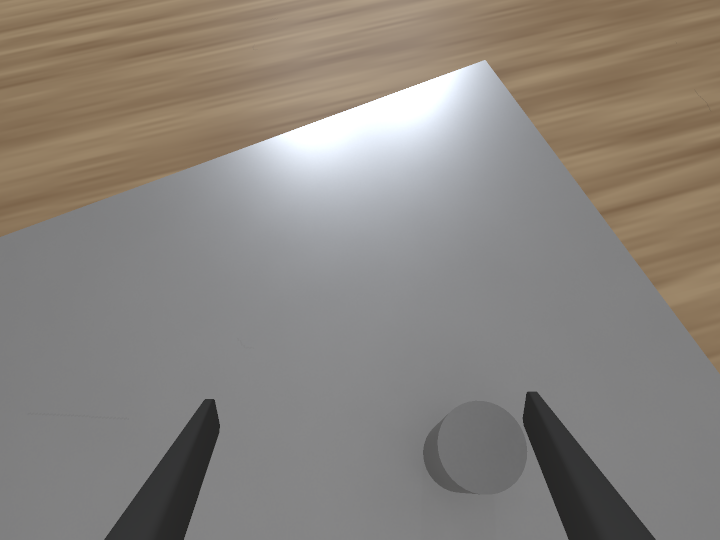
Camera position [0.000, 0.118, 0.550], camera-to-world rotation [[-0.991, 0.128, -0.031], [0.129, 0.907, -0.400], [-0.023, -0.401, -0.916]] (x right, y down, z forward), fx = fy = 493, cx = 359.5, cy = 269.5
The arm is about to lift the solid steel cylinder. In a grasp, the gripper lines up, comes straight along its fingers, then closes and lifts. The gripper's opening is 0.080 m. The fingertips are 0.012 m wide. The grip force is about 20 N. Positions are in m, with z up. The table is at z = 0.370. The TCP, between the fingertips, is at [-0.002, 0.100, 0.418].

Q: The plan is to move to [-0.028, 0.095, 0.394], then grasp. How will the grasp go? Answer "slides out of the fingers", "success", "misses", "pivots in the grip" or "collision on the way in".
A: success

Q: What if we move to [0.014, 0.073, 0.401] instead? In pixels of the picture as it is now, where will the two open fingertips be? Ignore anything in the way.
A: [179, 337] and [434, 331]

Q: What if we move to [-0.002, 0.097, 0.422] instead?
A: [212, 396] and [525, 389]

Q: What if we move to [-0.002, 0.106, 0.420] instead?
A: [216, 437] and [532, 430]

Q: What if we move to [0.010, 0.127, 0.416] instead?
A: [169, 535] and [501, 528]

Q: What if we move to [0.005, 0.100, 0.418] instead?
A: [191, 416] and [499, 409]
